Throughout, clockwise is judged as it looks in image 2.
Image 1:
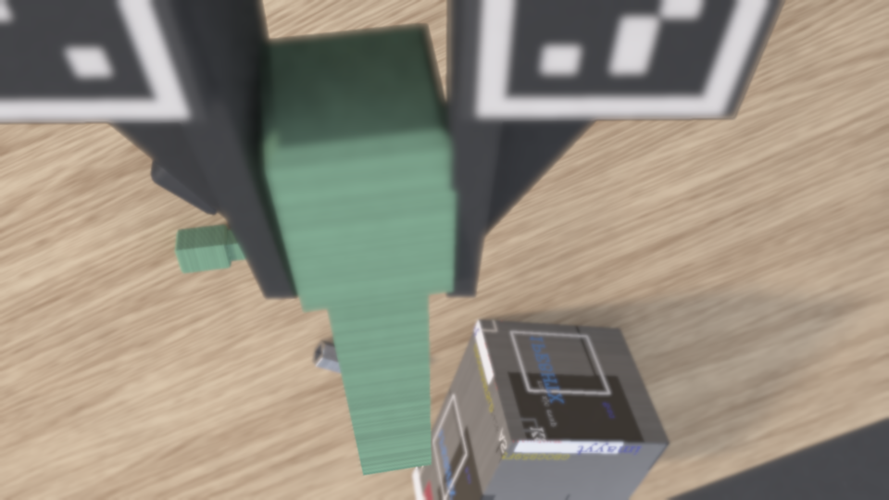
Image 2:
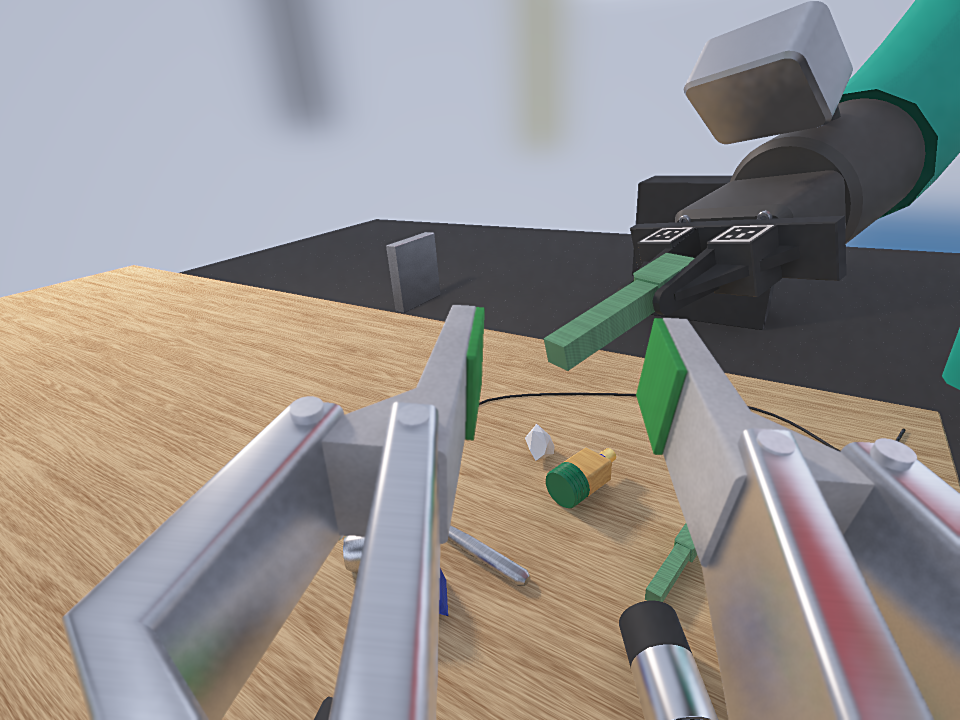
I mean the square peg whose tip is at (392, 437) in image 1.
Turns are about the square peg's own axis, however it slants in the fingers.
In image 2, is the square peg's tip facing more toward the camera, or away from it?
toward
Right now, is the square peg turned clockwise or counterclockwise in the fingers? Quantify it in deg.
clockwise, 8.7°
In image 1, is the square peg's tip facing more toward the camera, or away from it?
away
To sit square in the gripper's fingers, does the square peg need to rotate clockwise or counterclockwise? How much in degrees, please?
counterclockwise, 8.7°
